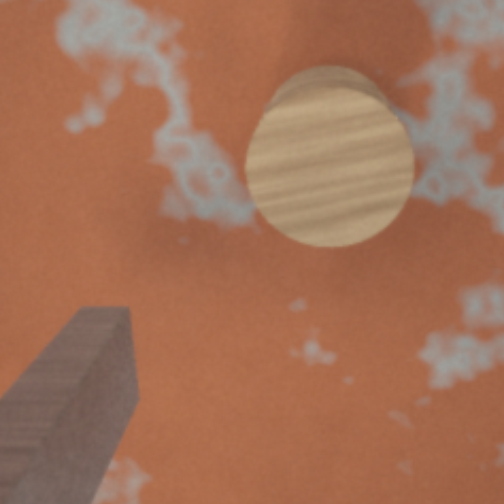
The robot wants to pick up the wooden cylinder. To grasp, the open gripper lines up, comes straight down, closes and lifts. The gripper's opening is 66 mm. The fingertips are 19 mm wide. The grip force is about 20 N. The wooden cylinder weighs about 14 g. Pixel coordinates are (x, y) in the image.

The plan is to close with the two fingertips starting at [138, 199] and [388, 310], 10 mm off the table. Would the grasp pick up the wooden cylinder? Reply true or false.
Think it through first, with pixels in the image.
Way in: clear.
Between the pads: nothing. They close 7 mm to the side of it.
Answer: false
